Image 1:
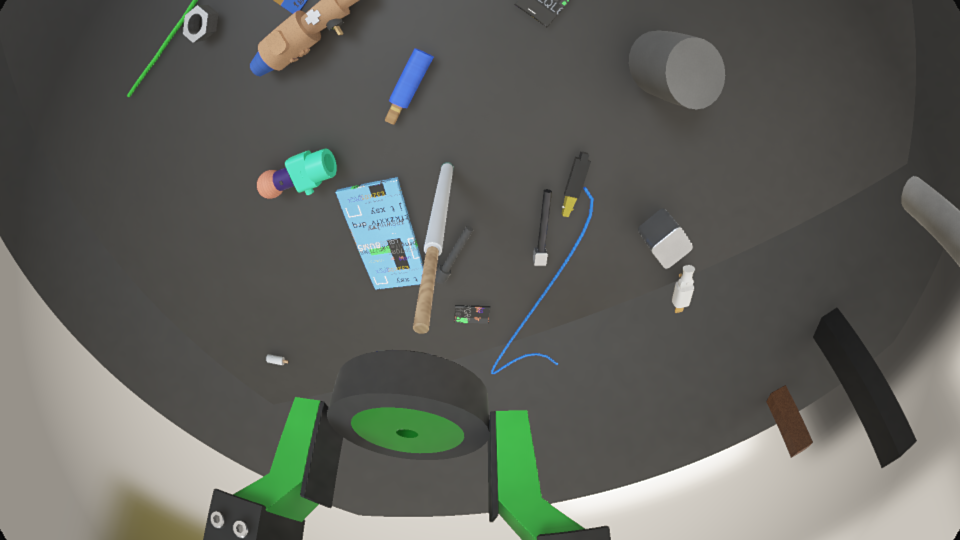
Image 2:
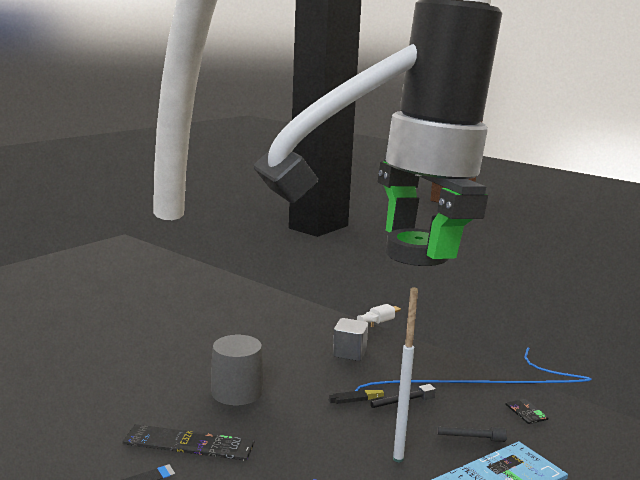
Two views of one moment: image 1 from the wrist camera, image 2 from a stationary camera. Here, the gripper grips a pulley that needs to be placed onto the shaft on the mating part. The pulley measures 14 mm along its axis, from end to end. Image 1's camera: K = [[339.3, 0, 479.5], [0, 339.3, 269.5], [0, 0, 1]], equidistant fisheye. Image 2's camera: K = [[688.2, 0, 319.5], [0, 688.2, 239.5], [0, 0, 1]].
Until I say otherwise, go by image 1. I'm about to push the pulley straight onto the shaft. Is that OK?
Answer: Yes. It's lined up and straight, so guide it straight on.
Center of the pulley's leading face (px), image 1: (411, 394)
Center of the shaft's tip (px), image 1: (420, 329)
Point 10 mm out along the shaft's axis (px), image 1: (417, 351)
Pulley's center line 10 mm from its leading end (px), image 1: (408, 422)
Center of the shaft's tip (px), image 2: (414, 288)
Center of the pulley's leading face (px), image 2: (417, 255)
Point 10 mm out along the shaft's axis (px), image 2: (415, 276)
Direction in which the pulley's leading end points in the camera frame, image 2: [-0.04, 0.95, 0.32]
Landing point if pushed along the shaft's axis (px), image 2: (414, 288)
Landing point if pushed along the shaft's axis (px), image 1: (420, 329)
